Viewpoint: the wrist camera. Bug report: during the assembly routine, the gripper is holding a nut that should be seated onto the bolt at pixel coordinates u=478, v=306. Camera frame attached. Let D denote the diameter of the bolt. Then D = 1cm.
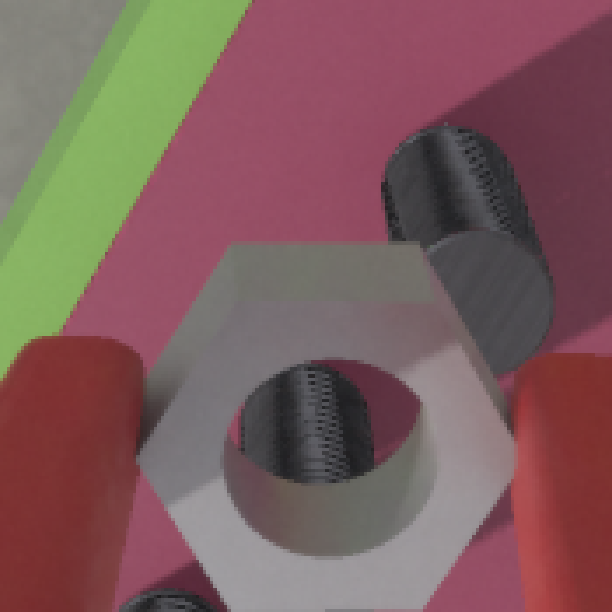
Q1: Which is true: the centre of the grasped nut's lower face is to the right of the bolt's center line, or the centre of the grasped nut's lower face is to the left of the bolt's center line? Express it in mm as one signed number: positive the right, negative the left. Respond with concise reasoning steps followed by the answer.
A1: Leading end at (320, 391), bolt at (478, 306)
Gap along the axis ≈ 30.1 mm
Pushed straight on, it lands at (311, 232)
Its miss has a component of 152.7 px to the left
Scale that way ≈ 16.22 px/mm
Offset = 152.7 / 16.22 = 9.4 mm
=> -9.4

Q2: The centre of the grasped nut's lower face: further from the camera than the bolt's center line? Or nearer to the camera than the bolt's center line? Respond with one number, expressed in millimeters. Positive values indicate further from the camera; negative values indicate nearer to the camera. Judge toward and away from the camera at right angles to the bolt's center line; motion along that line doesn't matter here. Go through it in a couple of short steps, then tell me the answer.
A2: Leading end at (320, 391), bolt at (478, 306)
Gap along the axis ≈ 30.1 mm
Pushed straight on, it lands at (311, 232)
Its miss has a component of 100.1 px nearer to the camera
Scale that way ≈ 15.55 px/mm
Offset = 100.1 / 15.55 = 6.4 mm
=> -6.4

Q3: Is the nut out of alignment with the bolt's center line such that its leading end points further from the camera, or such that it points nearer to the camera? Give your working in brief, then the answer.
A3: If it were straight, the nut would be seen about 19° from end-on
It's seen about 23° from end-on
Its rear end leans 23 - 19 = 4° further from the camera, so its leading end points nearer to the camera
=> Nearer

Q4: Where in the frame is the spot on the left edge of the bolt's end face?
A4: (402, 318)

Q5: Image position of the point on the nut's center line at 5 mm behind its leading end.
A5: (326, 430)

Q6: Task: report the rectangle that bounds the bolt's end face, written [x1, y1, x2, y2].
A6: [401, 232, 554, 378]

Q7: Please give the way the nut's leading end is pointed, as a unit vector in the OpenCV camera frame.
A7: [-0.08, -0.35, 0.93]

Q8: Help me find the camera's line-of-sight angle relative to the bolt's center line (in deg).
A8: 18 degrees

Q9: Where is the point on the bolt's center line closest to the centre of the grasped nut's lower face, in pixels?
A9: (523, 478)

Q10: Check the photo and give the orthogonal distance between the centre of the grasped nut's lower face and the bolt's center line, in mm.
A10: 11.4 mm
